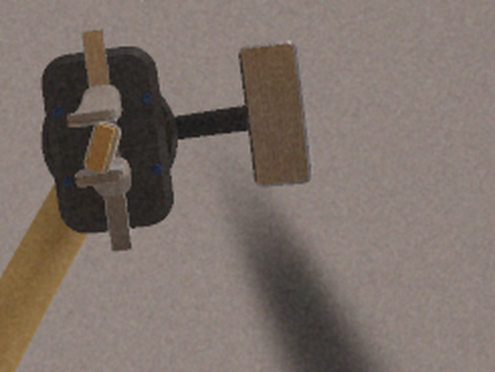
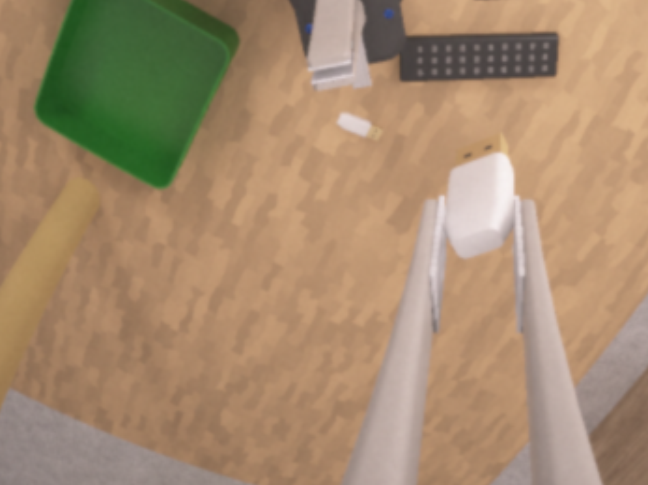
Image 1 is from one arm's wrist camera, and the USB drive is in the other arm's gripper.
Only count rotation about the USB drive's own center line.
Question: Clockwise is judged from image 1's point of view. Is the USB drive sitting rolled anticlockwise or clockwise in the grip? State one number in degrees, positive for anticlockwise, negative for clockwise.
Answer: -23.7
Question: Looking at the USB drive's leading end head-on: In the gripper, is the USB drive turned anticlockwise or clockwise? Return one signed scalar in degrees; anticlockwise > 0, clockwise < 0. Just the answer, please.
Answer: -23.7
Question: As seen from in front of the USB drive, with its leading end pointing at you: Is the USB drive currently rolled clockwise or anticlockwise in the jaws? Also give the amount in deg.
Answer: Clockwise, 23.7°
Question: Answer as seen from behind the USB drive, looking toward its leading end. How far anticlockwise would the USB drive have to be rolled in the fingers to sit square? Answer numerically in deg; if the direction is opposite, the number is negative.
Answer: -23.7
